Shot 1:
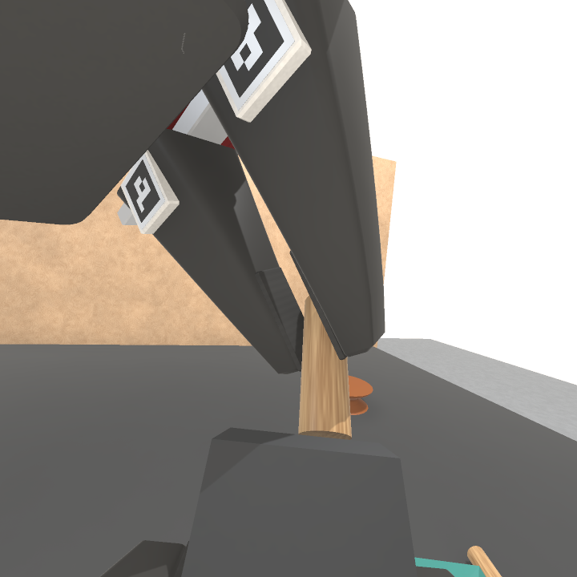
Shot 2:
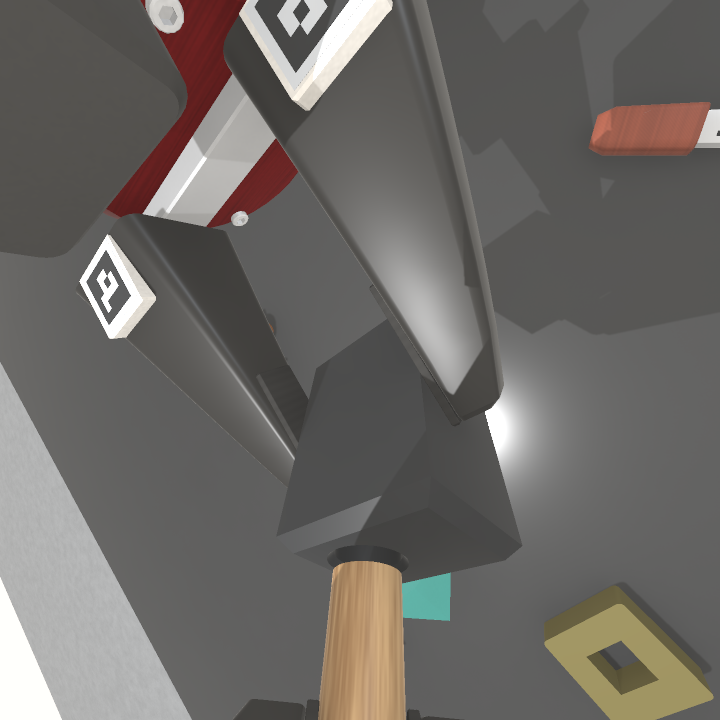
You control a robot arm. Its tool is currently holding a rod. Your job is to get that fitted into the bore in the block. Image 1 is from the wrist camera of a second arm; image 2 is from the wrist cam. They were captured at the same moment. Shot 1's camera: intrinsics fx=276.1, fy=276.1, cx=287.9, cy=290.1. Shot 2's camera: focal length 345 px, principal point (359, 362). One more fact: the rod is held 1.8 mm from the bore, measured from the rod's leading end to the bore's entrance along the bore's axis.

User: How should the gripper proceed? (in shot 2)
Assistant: It's lined up and straight, so slide it straight in.
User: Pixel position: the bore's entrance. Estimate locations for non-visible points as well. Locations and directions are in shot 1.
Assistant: (324, 446)
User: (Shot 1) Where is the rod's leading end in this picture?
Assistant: (324, 436)
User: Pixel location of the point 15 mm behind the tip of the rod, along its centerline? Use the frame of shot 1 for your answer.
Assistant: (324, 368)
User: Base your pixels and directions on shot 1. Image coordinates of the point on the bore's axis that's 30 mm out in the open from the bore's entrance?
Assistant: (324, 323)
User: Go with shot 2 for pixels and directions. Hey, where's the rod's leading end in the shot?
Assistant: (367, 574)
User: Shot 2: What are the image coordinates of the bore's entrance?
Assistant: (367, 562)
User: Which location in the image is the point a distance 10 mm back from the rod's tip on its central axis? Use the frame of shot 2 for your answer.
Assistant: (364, 652)
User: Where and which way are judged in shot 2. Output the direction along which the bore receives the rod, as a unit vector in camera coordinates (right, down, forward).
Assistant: [0.06, -0.65, 0.76]
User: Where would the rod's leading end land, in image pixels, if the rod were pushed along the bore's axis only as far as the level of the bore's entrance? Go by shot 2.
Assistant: (367, 562)
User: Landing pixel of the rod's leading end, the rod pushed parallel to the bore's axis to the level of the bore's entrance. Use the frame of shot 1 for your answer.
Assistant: (324, 446)
